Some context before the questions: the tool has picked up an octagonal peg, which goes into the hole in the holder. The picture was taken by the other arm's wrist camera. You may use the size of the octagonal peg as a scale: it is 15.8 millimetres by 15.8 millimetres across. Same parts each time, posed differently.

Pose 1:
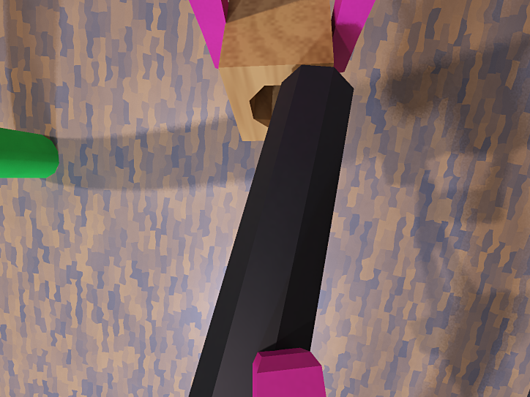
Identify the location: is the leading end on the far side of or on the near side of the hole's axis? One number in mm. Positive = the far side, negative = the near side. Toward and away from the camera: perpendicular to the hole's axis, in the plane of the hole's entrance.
-12

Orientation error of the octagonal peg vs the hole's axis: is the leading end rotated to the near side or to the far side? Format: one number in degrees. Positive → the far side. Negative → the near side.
0

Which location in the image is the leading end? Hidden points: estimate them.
(316, 97)

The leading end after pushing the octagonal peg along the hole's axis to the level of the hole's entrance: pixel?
(315, 70)

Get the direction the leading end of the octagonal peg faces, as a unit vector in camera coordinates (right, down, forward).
[0.22, -0.92, 0.33]

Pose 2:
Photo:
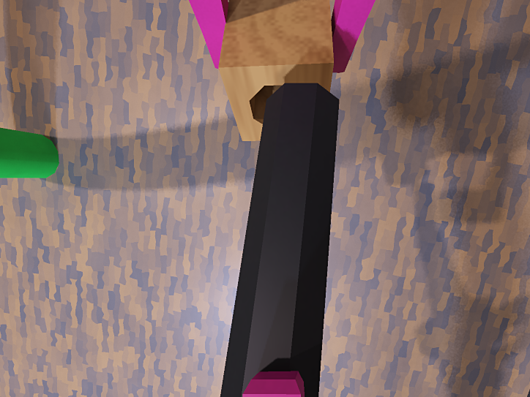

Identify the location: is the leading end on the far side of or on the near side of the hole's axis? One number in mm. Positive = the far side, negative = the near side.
-12

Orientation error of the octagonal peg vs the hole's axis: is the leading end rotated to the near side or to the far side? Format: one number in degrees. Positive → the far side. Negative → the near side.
-6

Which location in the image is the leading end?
(303, 109)

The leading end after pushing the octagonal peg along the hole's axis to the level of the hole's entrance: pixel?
(302, 73)

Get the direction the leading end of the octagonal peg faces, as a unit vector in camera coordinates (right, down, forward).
[0.12, -0.96, 0.25]

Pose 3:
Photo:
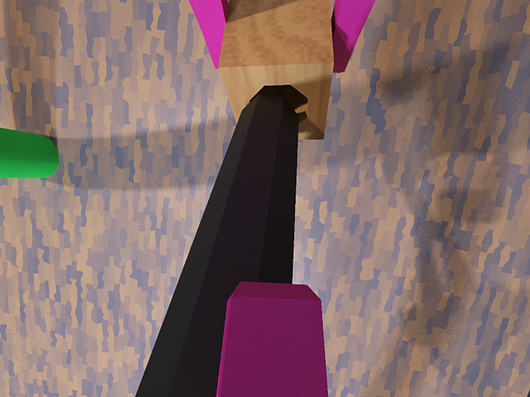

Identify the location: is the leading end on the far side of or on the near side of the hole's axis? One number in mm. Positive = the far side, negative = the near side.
1

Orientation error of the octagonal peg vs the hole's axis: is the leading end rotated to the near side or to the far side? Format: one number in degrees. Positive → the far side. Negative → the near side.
21

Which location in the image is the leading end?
(270, 124)

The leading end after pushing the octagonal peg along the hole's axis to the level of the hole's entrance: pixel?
(270, 112)

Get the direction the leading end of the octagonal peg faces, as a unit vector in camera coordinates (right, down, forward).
[0.06, -0.74, 0.67]

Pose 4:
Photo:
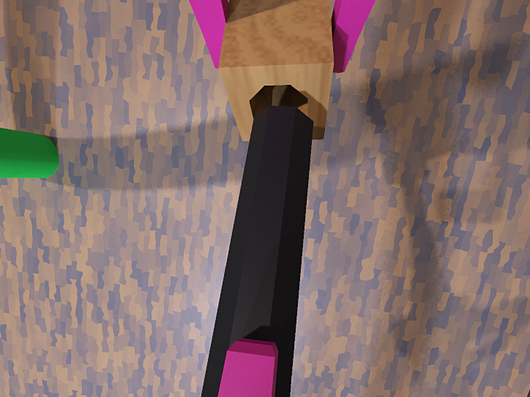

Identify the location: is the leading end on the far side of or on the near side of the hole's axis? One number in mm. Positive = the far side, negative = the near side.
-1

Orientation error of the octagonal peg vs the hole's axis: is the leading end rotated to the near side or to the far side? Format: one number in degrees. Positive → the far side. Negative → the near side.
-1

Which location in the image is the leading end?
(283, 128)

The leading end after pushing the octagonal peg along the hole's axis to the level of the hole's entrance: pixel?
(284, 107)

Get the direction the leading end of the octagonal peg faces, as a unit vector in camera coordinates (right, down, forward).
[0.11, -0.93, 0.35]

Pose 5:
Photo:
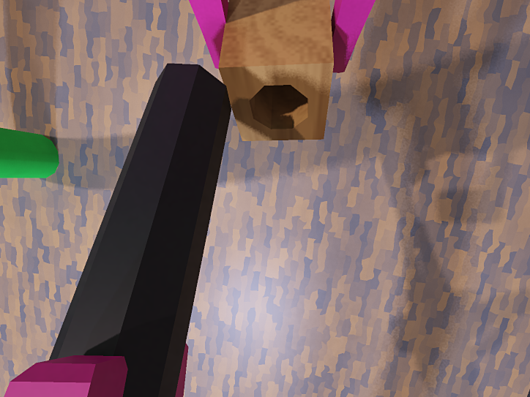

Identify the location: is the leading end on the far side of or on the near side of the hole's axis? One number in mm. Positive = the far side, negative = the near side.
-7

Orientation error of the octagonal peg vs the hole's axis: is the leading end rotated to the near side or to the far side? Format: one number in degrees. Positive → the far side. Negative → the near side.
2

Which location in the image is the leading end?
(195, 96)

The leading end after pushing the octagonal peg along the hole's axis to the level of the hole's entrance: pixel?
(200, 70)

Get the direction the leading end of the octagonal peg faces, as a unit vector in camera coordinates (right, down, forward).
[0.06, -0.91, 0.40]

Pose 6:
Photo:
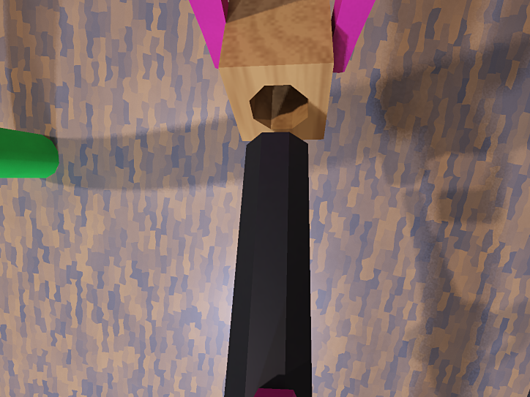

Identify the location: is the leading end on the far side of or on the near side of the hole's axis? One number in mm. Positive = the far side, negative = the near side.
0

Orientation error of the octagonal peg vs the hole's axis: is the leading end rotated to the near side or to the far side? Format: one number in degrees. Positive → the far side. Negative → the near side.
0

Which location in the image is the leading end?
(278, 152)

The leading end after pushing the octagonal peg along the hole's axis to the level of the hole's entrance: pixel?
(279, 109)

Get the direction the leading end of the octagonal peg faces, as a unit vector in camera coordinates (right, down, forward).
[0.02, -0.93, 0.36]

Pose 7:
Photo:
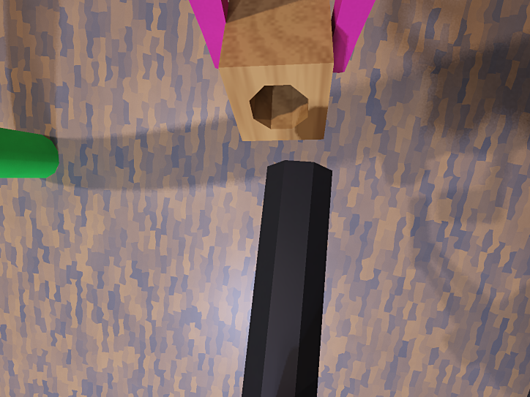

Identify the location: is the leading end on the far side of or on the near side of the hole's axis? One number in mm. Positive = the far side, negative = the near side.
-1

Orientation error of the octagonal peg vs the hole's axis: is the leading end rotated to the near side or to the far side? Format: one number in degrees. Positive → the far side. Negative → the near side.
-12

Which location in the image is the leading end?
(299, 173)

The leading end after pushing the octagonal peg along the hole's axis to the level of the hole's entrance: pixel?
(299, 107)

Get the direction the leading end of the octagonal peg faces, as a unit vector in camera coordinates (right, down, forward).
[0.10, -0.98, 0.16]

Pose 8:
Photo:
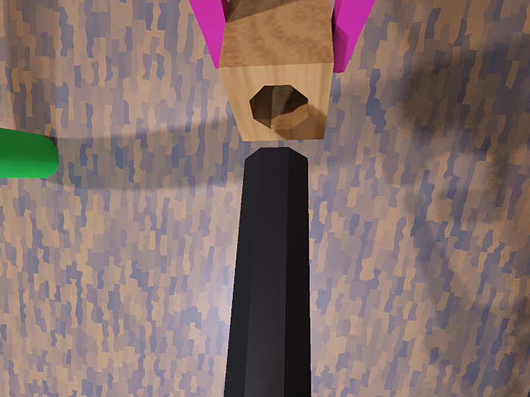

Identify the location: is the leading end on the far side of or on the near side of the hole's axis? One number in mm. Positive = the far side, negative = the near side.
0

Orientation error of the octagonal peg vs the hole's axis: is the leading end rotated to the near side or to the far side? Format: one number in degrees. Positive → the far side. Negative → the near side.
0

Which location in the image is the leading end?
(277, 165)

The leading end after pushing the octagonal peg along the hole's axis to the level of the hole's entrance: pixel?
(279, 109)

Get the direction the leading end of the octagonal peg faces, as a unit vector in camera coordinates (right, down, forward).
[0.02, -0.93, 0.36]
